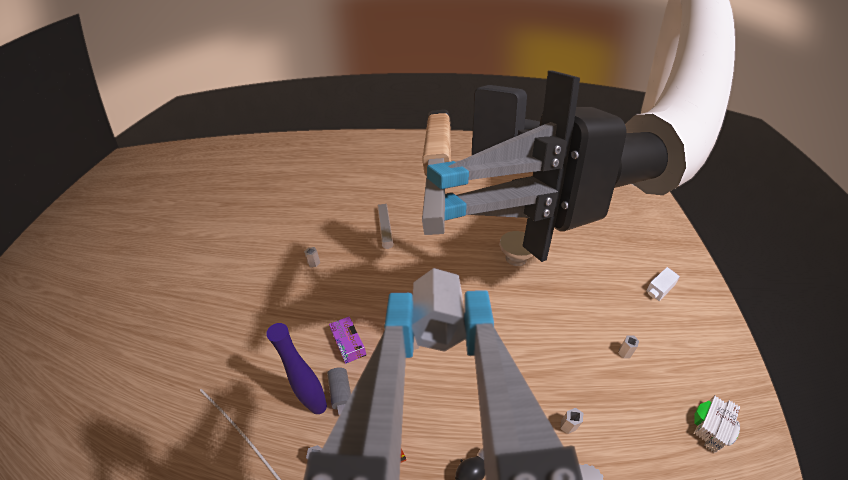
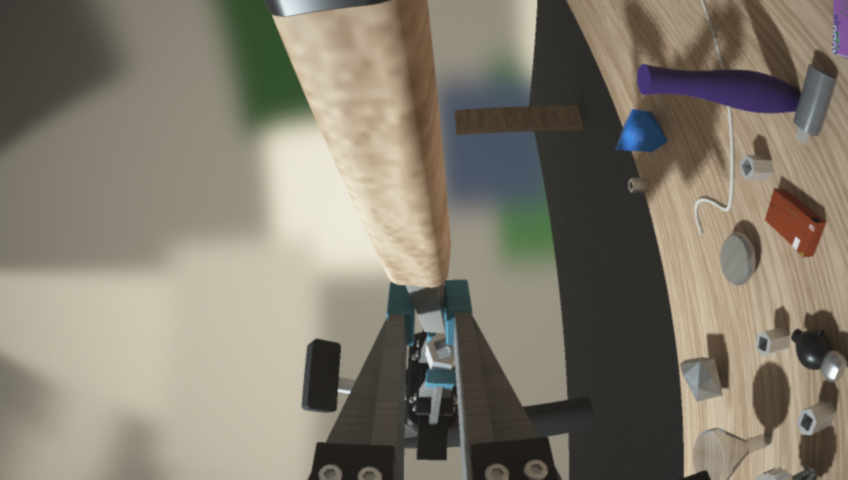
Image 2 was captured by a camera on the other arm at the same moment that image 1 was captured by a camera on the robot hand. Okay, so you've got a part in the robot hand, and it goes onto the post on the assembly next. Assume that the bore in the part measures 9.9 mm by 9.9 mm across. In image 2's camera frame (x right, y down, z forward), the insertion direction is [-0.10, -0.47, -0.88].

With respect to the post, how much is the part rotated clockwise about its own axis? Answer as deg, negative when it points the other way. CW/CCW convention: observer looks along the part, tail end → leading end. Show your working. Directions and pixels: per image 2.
Across its leading end, its midline runs from (429, 352) to (460, 342)
Matched to the post, that would run from (428, 345) to (461, 349)
So it's rolled about 25° clockwise
=> 25

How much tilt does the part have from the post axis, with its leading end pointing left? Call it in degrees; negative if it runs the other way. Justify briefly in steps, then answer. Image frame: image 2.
Leading end at (445, 347)
20 mm back along its center line: (442, 356)
If it were straight, that would be at (447, 354)
The difference has a component of 4.5 px left
At about 1.77 px/mm, that's 4.5 / 1.77 = 2.5 mm
Its tail end leans asin(2.5 / 20) = 7° that way, so its leading end points right
=> -7

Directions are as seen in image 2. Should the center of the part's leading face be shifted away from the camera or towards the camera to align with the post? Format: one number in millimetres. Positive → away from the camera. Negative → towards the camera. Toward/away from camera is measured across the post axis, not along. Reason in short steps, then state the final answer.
Image 2: leading end at (445, 347), post at (436, 321)
Image 1: leading end at (438, 288), post at (433, 226)
Let g be the gap along the axis, d the offset away from image 2's camera, and s the offset to the right in image 2
s ≈ 1.3 mm
In image 2 it looks 14.3 mm out along the axis: 0.28 g - 0.96 d + 0.01 s = 14.3
In image 1 it looks 23.6 mm out along the axis: 0.58 g - 0.14 d + 0.8 s = 23.6
Solving: g = 38.0 mm, d = -3.8 mm
=> 3.8
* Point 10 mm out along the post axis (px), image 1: (432, 239)
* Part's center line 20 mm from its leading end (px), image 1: (439, 324)
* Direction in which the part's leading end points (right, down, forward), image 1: [0.01, -0.50, 0.86]
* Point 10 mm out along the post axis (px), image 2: (437, 327)
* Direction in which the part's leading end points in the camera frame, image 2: [0.02, -0.51, -0.86]
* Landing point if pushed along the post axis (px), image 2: (441, 329)
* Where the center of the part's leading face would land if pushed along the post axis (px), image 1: (440, 230)

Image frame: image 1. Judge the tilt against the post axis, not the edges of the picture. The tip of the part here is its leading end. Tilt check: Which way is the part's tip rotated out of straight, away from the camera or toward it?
The tip is rotated 7° away from the camera.

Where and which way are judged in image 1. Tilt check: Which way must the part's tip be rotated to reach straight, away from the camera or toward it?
The tip must be rotated 7° toward the camera.
